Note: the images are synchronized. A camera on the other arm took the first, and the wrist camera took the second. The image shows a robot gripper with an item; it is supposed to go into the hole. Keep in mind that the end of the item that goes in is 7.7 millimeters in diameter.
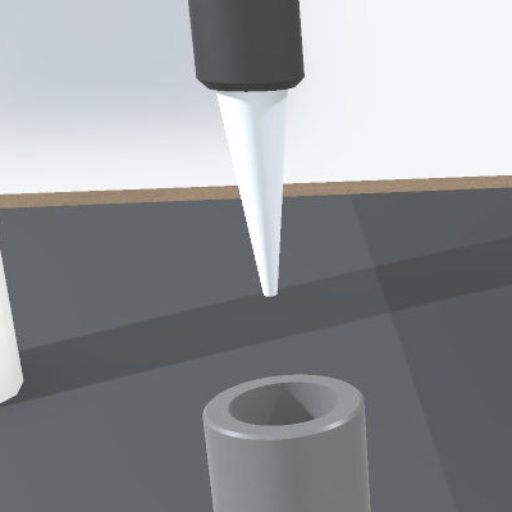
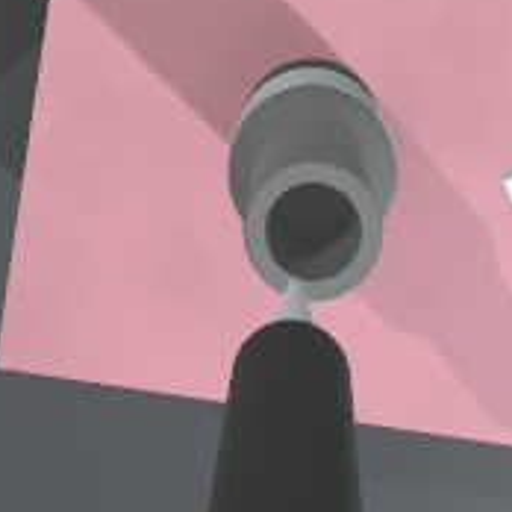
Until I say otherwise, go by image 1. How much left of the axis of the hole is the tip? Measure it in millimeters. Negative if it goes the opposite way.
1
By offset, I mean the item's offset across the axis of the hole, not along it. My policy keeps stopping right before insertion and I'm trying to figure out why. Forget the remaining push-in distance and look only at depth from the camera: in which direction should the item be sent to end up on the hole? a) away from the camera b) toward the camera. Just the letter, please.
b
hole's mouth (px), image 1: (284, 402)
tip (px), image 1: (270, 294)
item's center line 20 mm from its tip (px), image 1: (255, 124)
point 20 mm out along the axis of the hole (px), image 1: (270, 241)
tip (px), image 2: (295, 286)
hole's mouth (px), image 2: (313, 231)
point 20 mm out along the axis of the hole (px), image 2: (314, 284)
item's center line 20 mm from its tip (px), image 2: (291, 357)
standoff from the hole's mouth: 13 mm
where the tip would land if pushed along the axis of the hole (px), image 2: (296, 252)
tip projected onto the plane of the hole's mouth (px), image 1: (279, 392)
